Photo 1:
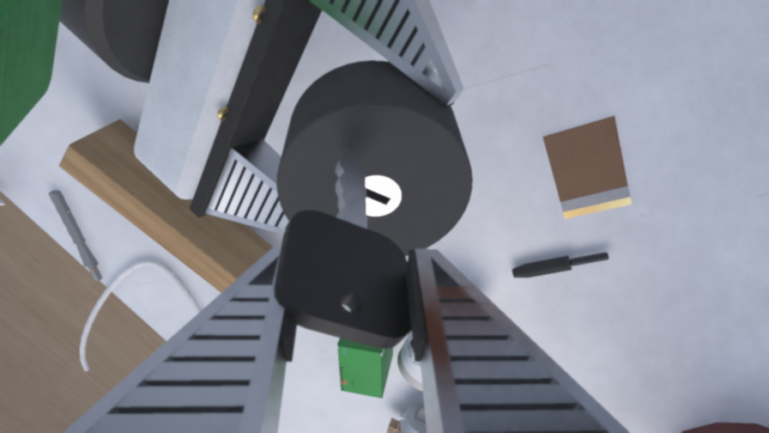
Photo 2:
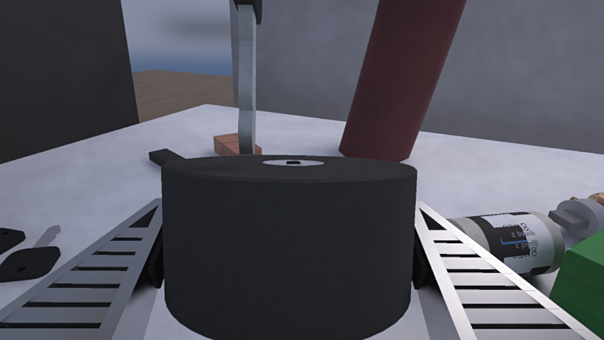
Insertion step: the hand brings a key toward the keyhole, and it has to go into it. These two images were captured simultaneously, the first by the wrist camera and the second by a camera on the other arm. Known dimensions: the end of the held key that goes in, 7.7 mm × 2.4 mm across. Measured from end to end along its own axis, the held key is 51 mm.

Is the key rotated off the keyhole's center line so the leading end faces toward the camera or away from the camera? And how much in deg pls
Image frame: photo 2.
toward, 1°
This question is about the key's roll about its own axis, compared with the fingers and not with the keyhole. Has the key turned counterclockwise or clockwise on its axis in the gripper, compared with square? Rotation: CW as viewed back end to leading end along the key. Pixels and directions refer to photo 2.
clockwise
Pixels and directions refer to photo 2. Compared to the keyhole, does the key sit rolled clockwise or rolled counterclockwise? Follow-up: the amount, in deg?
counterclockwise, 1°
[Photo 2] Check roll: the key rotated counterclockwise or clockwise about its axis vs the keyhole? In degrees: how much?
counterclockwise, 1°
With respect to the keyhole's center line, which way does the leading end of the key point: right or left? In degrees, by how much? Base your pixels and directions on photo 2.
0°
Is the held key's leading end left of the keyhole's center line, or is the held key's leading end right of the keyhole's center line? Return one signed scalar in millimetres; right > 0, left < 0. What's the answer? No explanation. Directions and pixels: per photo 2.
-9.3
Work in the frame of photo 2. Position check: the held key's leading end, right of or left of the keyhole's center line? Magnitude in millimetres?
left, 9.3 mm
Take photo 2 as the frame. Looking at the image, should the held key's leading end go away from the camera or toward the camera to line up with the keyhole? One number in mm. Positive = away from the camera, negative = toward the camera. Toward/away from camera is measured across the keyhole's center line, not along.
11.9
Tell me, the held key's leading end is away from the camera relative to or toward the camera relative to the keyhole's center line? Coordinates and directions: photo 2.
toward
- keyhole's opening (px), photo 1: [376, 196]
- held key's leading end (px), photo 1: [349, 159]
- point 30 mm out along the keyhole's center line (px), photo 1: [379, 279]
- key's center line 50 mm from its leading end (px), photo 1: [346, 329]
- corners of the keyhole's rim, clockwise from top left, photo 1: [365, 186], [392, 198], [386, 205], [359, 194]
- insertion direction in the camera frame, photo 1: [-0.03, -0.65, 0.76]
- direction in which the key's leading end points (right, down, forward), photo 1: [-0.04, -0.65, 0.76]
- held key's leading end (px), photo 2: [247, 154]
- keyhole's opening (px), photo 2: [293, 162]
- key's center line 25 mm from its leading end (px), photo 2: [247, 13]
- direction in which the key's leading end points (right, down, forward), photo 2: [-0.02, 1.00, 0.10]
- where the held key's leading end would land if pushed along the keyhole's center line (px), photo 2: [247, 168]
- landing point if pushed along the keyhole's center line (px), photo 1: [349, 154]
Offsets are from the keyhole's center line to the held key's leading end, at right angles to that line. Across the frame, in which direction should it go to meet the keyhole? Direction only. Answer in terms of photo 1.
right
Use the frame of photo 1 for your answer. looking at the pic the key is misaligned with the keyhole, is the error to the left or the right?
to the left
